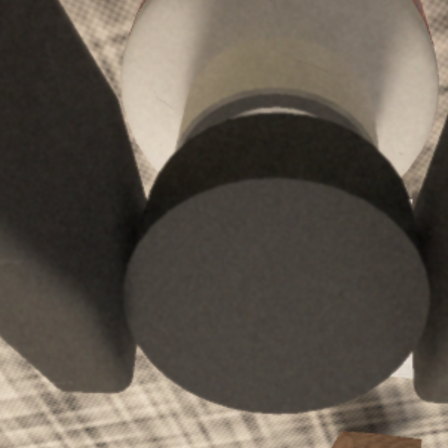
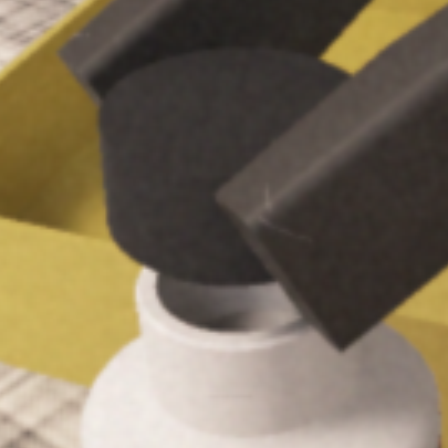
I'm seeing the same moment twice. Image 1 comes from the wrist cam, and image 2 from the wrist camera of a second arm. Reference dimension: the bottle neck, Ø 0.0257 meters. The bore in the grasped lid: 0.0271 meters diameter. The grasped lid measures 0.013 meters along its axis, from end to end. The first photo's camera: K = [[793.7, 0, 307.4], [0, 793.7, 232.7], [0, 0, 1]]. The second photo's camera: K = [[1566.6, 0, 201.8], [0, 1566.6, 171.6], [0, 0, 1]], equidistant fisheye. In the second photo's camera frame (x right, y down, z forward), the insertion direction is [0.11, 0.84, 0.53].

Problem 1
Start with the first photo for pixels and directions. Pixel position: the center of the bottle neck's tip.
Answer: (276, 183)
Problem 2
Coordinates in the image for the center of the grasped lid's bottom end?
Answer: (279, 231)
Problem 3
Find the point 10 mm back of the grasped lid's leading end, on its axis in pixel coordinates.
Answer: (277, 287)
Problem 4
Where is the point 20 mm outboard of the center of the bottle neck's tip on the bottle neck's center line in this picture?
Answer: (271, 296)
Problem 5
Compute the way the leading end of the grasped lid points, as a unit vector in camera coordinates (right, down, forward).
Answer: [-0.01, -0.57, 0.82]
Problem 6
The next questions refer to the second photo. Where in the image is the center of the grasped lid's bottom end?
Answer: (239, 212)
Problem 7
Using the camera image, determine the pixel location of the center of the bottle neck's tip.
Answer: (244, 277)
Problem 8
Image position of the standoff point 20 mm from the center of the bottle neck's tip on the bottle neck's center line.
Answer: (227, 130)
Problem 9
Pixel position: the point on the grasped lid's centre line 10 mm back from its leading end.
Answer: (236, 135)
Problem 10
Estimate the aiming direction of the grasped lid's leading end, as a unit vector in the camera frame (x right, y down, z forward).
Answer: [0.05, 0.86, 0.50]
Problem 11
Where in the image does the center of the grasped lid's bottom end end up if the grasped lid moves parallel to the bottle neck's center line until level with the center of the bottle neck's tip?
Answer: (247, 279)
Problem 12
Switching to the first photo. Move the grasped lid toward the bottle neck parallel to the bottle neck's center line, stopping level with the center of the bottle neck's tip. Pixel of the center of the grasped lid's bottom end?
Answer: (281, 183)
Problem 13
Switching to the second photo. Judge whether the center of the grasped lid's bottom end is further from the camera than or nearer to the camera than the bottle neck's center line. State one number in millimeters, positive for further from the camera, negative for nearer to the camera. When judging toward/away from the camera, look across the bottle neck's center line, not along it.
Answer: -0.5
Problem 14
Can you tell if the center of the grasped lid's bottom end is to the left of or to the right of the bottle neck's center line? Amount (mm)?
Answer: right, 0.3 mm
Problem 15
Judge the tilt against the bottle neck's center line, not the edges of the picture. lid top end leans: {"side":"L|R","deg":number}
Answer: {"side":"R","deg":4}
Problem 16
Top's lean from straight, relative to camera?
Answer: 2° away from the camera.
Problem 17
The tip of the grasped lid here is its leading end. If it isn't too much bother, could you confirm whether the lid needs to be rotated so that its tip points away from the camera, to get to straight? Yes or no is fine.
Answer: Yes
